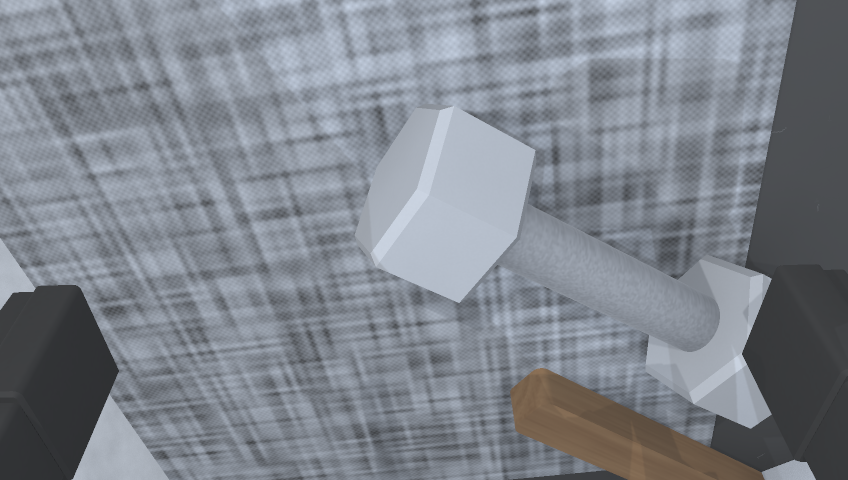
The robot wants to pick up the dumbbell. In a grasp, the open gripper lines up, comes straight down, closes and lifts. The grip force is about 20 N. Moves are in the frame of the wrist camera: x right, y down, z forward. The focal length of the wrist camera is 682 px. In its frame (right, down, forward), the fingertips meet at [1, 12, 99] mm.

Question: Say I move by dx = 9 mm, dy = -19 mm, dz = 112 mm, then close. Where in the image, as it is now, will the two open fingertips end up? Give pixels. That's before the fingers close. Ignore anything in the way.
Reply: [302, 219] and [609, 210]

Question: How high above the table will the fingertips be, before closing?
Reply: 47 mm

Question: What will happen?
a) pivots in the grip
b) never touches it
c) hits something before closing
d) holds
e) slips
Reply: e

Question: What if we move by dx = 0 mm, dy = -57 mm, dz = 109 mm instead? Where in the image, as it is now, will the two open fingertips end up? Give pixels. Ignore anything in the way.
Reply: [270, 96] and [582, 87]

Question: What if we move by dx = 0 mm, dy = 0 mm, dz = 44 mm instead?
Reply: [200, 302] and [654, 289]

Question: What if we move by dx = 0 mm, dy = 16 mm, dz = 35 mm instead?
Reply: [185, 386] and [669, 373]

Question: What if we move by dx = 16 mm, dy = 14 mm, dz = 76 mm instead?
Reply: [304, 346] and [675, 335]

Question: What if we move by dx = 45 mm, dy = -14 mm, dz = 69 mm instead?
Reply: [417, 236] and [803, 226]
